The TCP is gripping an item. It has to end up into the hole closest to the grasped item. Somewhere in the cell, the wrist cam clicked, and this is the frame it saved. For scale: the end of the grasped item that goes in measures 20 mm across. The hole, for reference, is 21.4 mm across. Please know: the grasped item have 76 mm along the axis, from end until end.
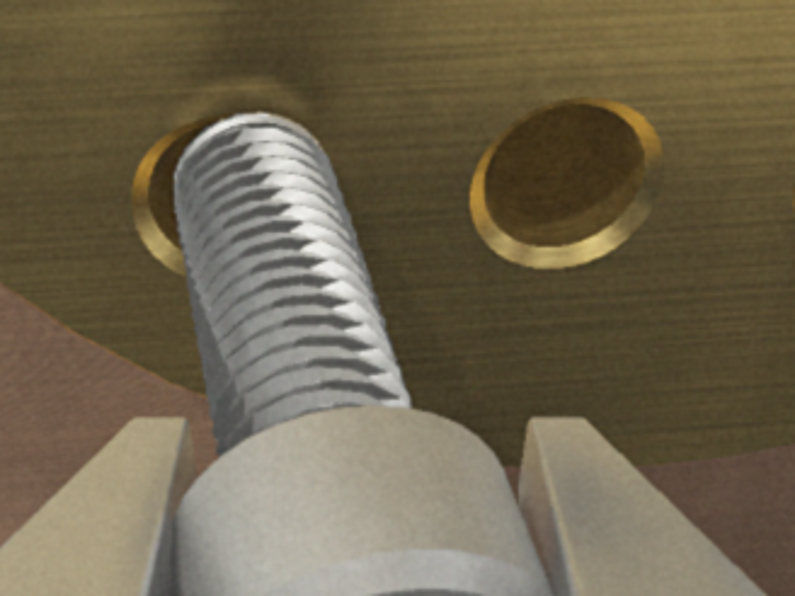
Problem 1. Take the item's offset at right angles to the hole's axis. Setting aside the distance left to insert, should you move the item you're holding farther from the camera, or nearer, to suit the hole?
Farther
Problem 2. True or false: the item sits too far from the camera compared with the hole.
False
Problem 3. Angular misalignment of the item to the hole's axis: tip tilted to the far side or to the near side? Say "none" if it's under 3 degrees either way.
none
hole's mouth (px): [232, 206]
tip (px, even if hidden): [252, 183]
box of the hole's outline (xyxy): [147, 130, 315, 275]
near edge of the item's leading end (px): [249, 115]
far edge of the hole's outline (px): [236, 275]
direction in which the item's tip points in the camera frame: [-0.20, -0.73, 0.66]
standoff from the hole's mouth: 2.6 mm
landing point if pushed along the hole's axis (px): [251, 171]
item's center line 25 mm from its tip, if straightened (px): [260, 311]
